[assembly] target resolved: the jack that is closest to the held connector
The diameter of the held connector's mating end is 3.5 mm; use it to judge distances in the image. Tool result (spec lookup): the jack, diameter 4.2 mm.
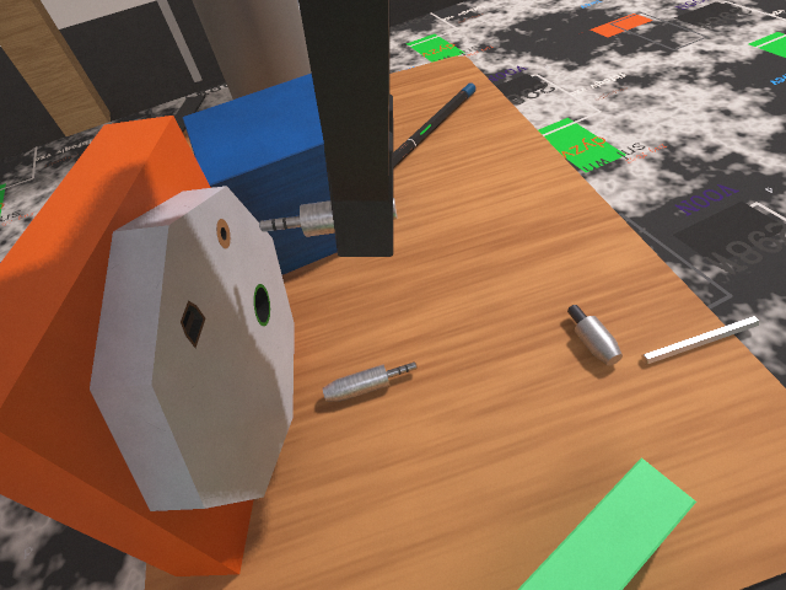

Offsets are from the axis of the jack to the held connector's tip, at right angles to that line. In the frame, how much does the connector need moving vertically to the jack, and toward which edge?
1 mm, toward the bottom edge
